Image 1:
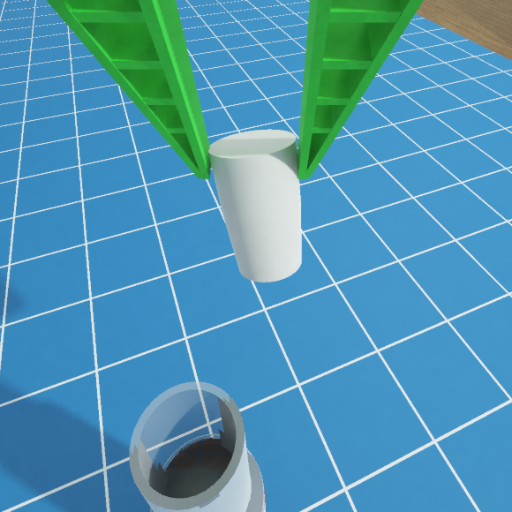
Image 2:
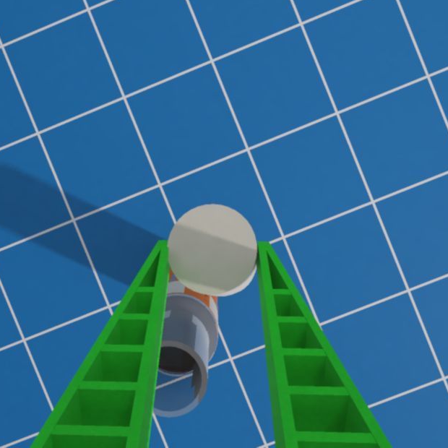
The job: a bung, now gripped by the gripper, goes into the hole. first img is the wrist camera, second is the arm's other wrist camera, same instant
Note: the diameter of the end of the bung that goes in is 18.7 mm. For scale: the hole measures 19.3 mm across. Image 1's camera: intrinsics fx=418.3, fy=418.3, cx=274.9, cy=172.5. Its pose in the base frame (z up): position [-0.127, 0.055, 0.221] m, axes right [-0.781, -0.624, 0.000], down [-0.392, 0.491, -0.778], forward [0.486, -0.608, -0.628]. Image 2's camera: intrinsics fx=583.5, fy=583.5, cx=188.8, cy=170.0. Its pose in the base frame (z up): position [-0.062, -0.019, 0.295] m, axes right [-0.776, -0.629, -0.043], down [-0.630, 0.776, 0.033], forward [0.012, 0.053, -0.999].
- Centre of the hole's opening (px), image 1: (187, 439)
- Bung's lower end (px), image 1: (270, 262)
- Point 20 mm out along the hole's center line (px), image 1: (172, 394)
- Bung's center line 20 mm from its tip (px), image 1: (259, 190)
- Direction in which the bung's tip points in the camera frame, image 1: [0.12, 0.92, 0.37]
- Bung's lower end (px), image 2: (226, 264)
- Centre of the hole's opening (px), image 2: (168, 378)
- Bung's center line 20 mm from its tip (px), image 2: (217, 255)
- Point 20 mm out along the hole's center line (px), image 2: (162, 409)
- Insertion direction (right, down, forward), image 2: [0.04, -0.03, 1.00]
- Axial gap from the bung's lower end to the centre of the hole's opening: 10.6 mm
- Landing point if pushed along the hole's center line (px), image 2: (225, 257)
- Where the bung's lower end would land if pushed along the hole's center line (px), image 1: (270, 288)

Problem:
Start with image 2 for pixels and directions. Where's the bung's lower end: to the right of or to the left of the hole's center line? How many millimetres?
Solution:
12.8 mm right

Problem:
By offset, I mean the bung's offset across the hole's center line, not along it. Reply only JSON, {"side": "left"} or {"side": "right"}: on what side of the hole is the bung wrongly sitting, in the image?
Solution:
{"side": "right"}

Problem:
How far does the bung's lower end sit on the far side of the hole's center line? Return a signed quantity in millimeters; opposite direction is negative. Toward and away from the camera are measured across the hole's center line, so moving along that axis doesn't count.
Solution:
-37.3

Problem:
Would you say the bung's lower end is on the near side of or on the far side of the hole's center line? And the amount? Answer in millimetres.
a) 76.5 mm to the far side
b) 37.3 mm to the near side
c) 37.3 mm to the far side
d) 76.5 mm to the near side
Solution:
b

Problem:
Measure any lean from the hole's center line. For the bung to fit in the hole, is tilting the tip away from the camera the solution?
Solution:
No

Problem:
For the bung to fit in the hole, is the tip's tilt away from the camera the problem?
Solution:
Yes

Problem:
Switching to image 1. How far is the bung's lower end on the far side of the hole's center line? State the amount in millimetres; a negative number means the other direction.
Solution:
32.3
